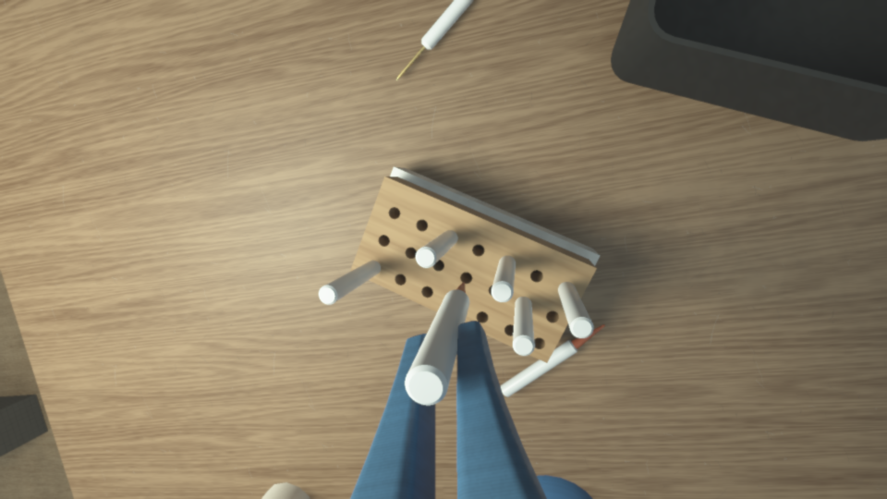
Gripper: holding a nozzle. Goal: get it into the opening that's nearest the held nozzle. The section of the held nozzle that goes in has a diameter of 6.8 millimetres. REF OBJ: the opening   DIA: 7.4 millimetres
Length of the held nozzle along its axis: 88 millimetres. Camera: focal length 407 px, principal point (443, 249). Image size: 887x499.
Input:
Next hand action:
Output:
Swing the nozzle's tail end 3 degrees to the left, pivoting on its tip. Move the nozzle 1 mm to the left and 3 mm toward the top of the picture. Then guide it straight in.
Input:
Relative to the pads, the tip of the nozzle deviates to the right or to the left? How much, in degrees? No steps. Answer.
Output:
Left, 4 degrees
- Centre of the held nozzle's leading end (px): (463, 283)
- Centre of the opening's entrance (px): (478, 250)
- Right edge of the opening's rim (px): (484, 250)
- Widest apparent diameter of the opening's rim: 13 px
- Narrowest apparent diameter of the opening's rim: 12 px
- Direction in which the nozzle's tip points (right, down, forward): [0.14, -0.18, 0.97]
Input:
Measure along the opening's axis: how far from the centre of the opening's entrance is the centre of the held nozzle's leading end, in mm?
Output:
Hard to tell when looking along the axis: probably 57 to 82 mm. A look from the side would help.
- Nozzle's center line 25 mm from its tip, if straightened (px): (454, 300)
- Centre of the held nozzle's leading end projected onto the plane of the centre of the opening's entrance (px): (479, 255)
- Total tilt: 3 degrees
